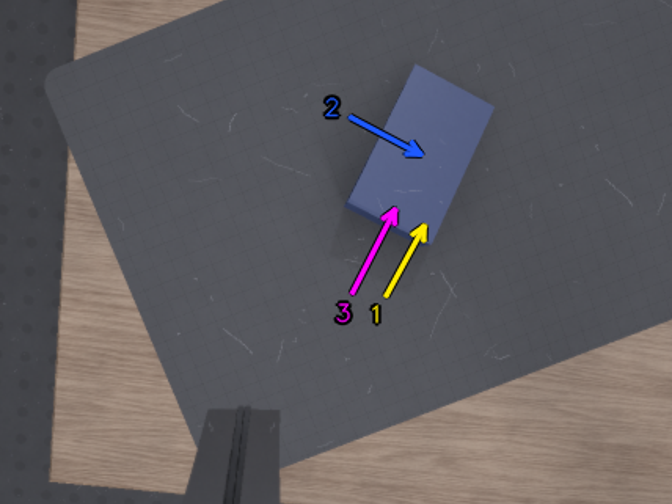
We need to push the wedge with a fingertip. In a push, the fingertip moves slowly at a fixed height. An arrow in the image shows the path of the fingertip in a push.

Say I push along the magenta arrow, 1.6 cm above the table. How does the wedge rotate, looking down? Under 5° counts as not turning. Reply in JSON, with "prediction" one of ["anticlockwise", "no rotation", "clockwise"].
{"prediction": "no rotation"}
